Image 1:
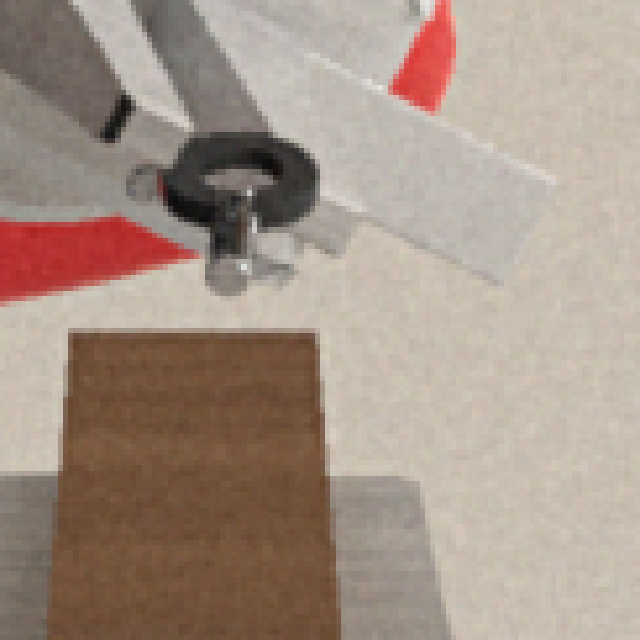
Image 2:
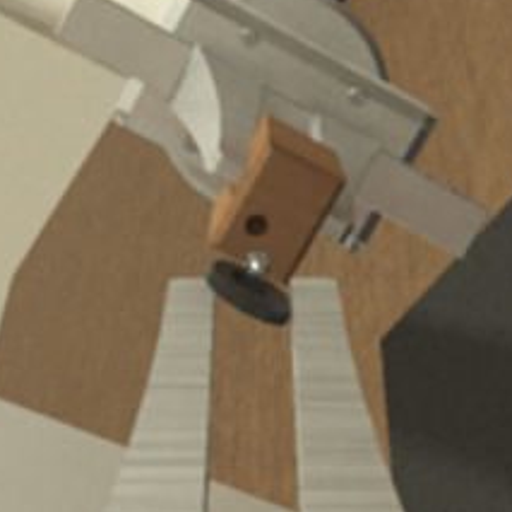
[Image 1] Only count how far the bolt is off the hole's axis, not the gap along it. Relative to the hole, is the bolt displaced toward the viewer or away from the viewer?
Toward the viewer
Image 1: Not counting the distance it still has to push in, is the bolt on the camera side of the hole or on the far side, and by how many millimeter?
On the camera side, 1 mm.
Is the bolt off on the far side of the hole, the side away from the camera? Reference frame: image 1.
No
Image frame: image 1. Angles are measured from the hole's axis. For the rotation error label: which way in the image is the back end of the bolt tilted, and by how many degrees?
Right, 4.2°
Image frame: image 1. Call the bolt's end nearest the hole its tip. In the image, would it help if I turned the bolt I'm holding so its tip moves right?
Yes
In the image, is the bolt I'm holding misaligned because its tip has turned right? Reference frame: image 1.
No
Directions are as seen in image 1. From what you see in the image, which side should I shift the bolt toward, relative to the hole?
The left
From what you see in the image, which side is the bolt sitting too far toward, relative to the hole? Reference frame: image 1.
The right
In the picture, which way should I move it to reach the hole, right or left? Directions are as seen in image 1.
left
